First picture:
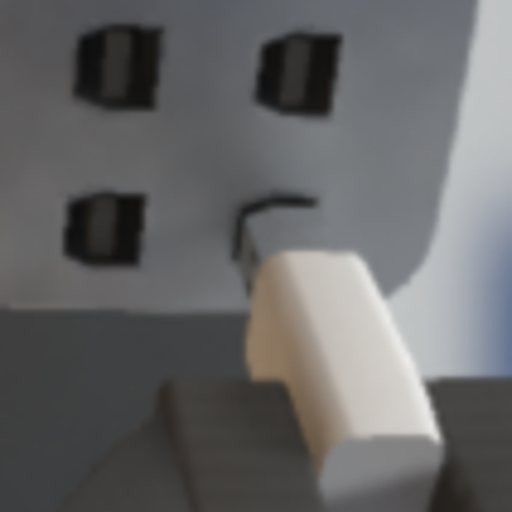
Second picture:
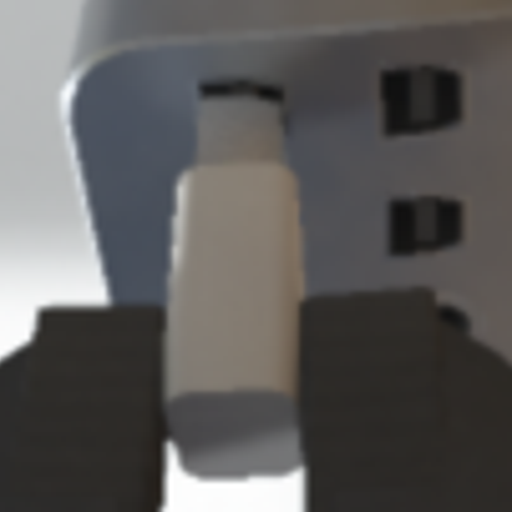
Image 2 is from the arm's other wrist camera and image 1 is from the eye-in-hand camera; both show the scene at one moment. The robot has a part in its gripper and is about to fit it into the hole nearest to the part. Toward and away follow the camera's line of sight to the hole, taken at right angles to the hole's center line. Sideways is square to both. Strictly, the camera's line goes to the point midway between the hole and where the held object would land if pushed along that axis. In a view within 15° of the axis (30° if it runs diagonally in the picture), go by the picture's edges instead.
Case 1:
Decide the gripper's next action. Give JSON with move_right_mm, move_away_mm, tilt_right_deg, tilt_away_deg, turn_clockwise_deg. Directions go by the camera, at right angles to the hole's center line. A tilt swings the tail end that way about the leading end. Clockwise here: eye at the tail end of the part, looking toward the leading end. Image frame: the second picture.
{"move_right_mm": 0.0, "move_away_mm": -0.1, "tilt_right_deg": 0, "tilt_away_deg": 0, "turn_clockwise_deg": 0}
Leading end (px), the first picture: (277, 241)
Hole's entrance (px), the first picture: (273, 234)
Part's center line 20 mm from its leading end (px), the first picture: (323, 360)
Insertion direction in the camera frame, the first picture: [0.01, -0.45, 0.89]
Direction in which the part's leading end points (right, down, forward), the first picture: [0.01, -0.46, 0.89]
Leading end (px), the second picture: (243, 127)
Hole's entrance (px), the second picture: (243, 115)
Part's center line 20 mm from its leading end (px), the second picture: (239, 276)
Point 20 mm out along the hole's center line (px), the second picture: (240, 261)
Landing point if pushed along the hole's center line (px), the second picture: (244, 116)
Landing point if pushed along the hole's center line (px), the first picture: (273, 232)
